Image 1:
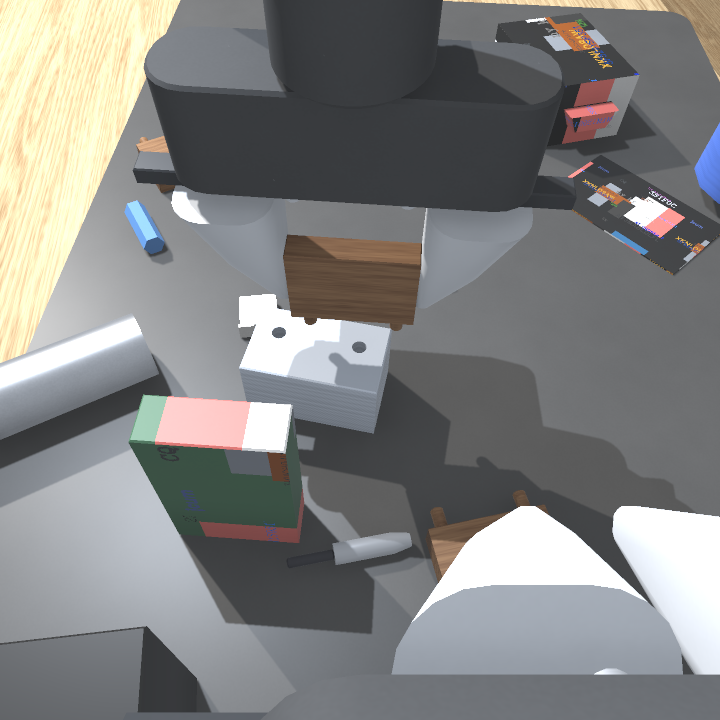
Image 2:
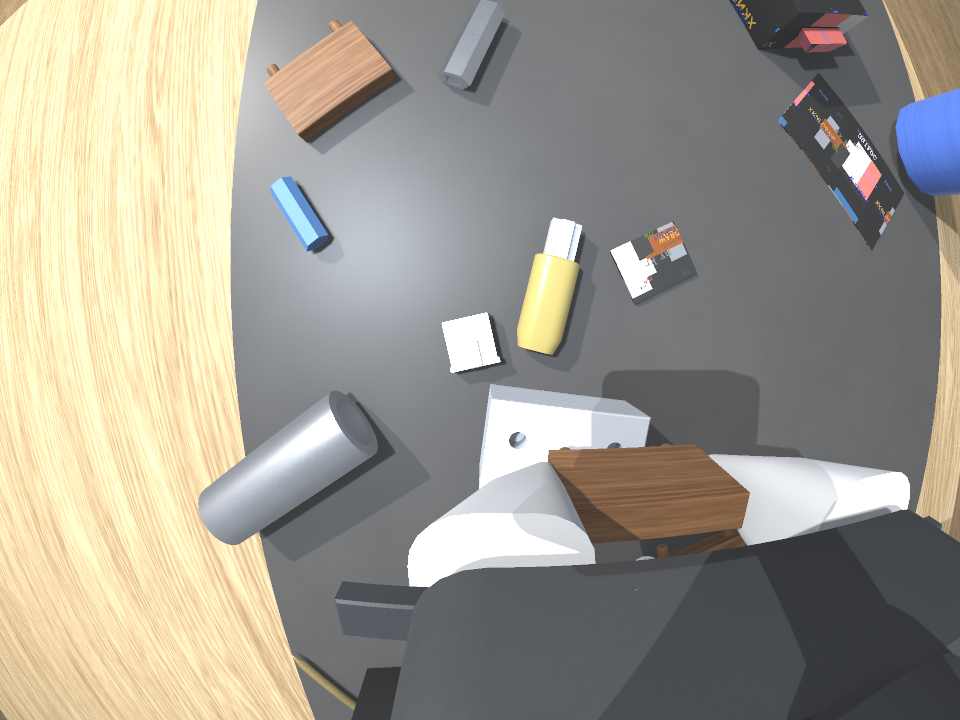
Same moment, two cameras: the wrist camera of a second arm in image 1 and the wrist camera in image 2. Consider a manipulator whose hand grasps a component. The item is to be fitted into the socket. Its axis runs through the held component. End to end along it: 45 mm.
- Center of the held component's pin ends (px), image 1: (353, 323)
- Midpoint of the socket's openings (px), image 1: (318, 339)
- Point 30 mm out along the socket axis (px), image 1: (316, 291)
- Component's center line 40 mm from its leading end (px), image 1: (353, 258)
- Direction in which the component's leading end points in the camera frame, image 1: [-0.01, 0.52, 0.85]
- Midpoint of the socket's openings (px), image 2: (567, 446)
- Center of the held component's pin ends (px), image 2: (615, 452)
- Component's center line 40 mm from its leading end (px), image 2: (656, 511)
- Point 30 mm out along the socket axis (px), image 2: (585, 476)
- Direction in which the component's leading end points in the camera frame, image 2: [0.00, -0.19, 0.98]
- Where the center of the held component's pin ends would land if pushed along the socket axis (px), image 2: (607, 442)
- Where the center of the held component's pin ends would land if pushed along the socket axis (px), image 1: (352, 340)
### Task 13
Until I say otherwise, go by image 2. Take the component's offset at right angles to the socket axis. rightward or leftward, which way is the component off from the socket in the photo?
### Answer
rightward
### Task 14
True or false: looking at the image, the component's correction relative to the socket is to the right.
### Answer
False
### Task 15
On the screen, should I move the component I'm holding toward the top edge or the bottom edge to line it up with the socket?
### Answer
bottom
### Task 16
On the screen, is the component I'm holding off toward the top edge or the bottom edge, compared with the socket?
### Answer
top
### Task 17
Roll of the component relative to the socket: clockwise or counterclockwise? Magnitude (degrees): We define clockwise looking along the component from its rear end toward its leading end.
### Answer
Counterclockwise, 7°
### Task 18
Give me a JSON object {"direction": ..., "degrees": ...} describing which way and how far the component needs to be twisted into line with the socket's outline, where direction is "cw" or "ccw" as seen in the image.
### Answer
{"direction": "cw", "degrees": 7}
